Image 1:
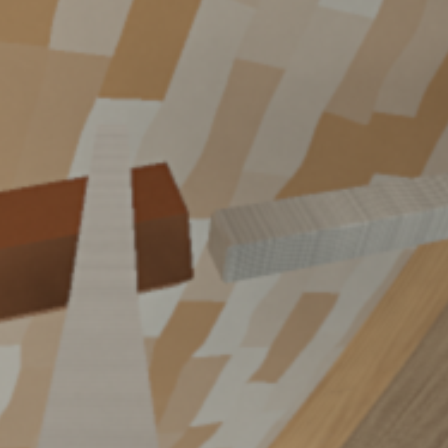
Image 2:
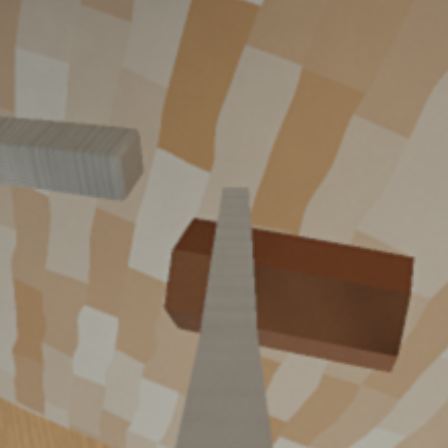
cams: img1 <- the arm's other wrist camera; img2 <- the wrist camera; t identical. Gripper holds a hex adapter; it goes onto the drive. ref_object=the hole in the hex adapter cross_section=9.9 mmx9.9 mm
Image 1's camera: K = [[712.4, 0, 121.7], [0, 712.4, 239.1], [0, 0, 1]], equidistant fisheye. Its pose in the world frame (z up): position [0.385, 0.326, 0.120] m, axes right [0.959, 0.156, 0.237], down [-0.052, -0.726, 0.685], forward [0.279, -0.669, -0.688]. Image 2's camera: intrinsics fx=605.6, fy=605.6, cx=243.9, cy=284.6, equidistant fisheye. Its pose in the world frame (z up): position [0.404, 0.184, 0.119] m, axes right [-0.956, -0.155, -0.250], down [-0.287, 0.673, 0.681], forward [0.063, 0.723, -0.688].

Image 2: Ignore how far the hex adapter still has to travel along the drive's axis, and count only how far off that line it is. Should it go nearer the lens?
Yes
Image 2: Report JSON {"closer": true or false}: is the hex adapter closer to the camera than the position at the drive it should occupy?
{"closer": false}
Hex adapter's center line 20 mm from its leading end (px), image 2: (298, 295)
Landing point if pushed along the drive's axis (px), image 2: (124, 262)
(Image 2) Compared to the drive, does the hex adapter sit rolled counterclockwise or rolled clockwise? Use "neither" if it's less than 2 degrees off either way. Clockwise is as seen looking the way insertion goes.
Counterclockwise
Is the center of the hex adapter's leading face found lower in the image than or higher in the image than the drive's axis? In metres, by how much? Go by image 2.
0.0169 m lower
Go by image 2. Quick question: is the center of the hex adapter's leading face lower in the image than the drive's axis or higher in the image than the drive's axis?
Lower
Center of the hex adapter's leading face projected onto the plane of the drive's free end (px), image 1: (244, 214)
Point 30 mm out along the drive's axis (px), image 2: (307, 191)
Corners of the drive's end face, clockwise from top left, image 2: (139, 132), (144, 172), (126, 198), (120, 157)
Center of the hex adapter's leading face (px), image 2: (184, 273)
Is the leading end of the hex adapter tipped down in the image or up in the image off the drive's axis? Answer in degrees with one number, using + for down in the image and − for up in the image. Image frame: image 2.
0
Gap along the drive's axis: 0.0111 m
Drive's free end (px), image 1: (216, 247)
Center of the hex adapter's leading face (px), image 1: (173, 225)
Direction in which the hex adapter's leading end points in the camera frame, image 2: [-0.96, -0.19, 0.20]
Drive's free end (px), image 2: (132, 165)
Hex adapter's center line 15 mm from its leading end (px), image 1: (72, 245)
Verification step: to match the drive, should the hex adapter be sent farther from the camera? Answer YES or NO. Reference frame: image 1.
YES
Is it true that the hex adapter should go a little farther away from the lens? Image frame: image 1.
Yes
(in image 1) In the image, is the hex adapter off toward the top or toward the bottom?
Top
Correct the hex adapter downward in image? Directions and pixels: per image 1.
Yes
